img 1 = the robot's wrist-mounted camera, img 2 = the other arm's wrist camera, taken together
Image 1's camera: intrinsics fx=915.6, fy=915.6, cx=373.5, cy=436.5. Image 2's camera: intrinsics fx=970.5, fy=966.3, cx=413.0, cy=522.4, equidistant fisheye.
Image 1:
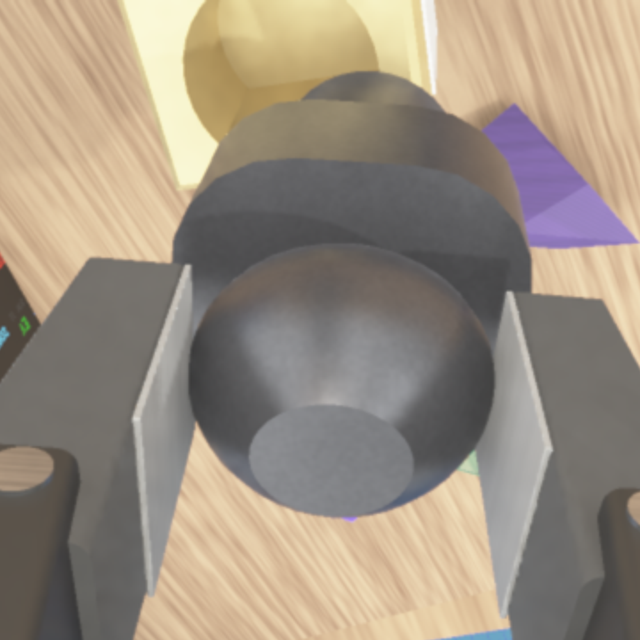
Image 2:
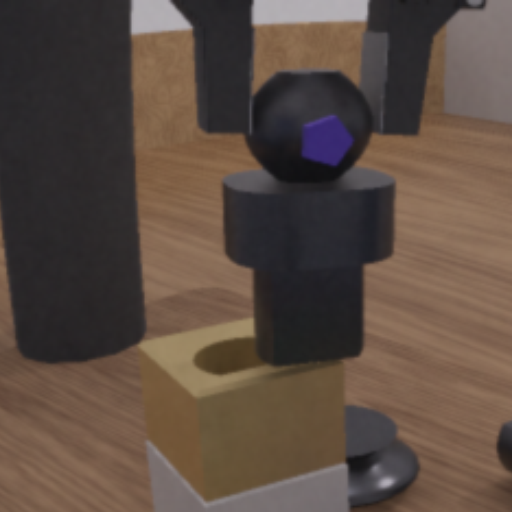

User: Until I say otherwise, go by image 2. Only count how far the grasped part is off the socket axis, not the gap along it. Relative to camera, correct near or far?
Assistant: Far

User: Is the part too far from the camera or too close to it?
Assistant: Too close to the camera, by 7.5 mm.

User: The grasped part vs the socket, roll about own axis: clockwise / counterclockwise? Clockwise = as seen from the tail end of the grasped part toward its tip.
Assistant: Clockwise

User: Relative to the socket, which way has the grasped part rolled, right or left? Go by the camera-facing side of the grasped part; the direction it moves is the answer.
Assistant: Left

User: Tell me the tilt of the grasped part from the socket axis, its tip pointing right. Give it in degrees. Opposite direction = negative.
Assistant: -1

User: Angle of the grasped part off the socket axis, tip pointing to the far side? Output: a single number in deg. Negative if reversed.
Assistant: -1

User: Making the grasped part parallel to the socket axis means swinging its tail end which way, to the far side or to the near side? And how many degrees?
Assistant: Near side, 1°
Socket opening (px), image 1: (281, 78)
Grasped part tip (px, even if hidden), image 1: (369, 162)
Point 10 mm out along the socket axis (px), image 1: (271, 99)
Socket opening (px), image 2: (248, 355)
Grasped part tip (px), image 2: (309, 352)
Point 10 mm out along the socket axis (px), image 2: (246, 322)
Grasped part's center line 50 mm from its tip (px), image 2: (308, 170)
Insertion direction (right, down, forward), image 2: [-0.02, 0.85, 0.52]
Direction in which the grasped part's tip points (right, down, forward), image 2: [-0.03, 0.86, 0.51]
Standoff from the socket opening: 3.1 mm
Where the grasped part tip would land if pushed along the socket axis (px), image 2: (309, 362)
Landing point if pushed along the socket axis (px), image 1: (370, 154)
